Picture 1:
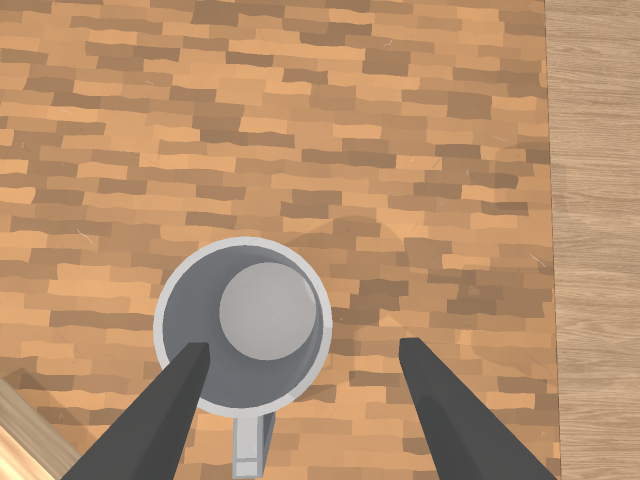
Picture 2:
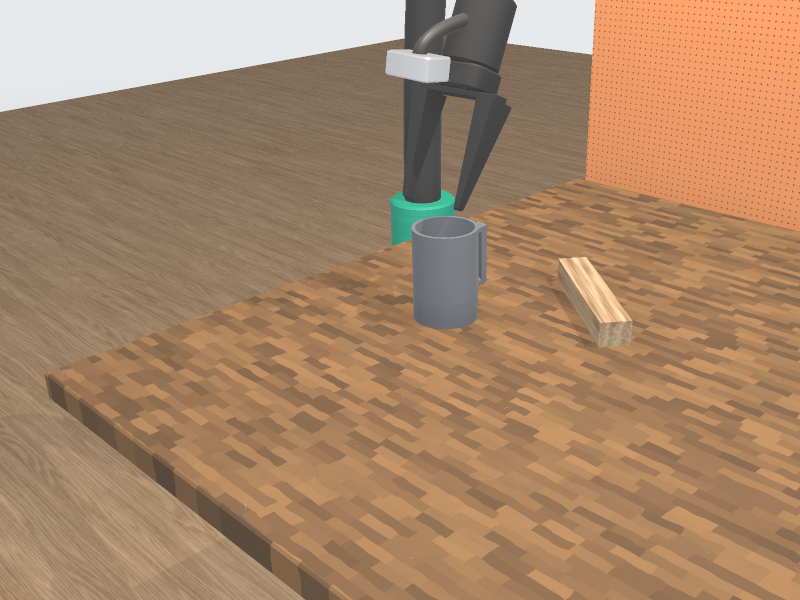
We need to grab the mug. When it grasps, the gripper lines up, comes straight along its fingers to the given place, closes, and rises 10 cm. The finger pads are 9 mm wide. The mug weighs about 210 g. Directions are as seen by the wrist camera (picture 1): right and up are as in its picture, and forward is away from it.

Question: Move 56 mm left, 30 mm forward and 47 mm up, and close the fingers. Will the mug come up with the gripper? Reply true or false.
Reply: false

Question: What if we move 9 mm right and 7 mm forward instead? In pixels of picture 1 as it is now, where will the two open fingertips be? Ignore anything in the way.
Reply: (242, 346) and (421, 342)

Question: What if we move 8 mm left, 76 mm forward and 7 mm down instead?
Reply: (236, 321) and (354, 319)

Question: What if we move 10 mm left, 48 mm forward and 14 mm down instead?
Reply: (219, 350) and (356, 347)

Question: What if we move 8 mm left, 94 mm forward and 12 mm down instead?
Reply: (243, 323) and (352, 321)

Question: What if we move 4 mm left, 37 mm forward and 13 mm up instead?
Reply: (226, 297) and (372, 294)

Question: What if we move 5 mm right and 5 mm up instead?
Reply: (223, 336) and (413, 332)

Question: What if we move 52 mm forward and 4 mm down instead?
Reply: (241, 327) and (376, 324)
